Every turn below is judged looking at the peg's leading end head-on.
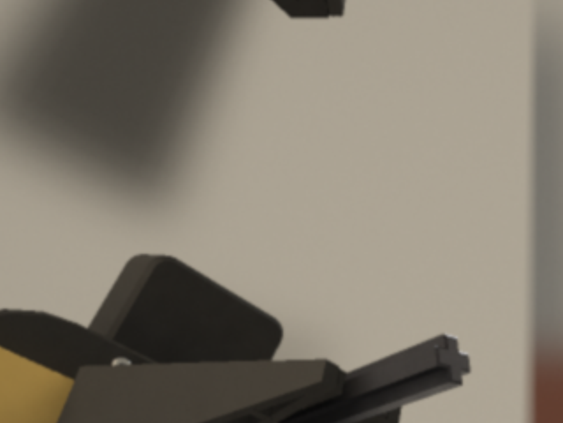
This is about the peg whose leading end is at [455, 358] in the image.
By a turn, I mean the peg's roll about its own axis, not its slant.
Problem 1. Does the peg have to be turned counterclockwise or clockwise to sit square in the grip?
clockwise

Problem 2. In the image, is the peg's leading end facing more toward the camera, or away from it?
toward
